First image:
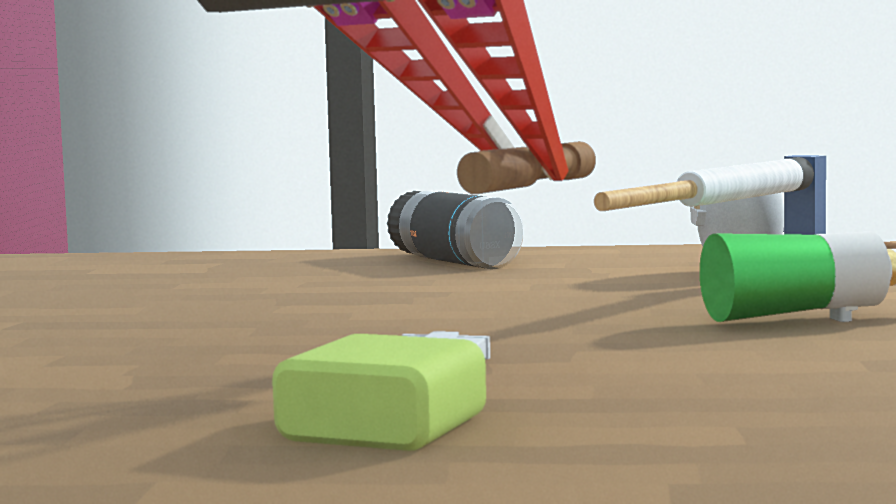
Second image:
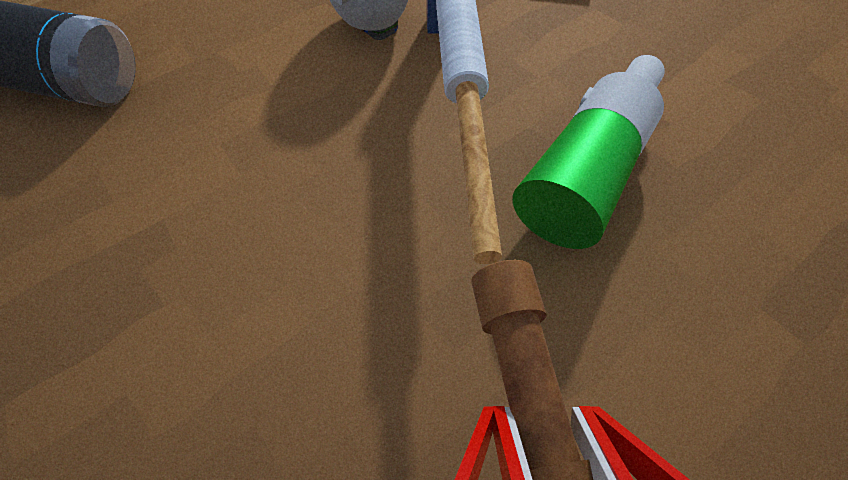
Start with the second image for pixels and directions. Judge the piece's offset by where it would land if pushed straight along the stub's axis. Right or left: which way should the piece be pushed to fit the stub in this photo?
It should be pushed to the left.
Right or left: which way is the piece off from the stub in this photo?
It's off to the right.
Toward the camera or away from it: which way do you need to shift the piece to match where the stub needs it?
Away
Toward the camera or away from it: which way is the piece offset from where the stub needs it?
Toward
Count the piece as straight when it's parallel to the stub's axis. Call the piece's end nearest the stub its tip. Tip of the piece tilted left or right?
Left
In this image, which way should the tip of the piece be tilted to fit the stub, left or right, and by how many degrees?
Right, 6 degrees
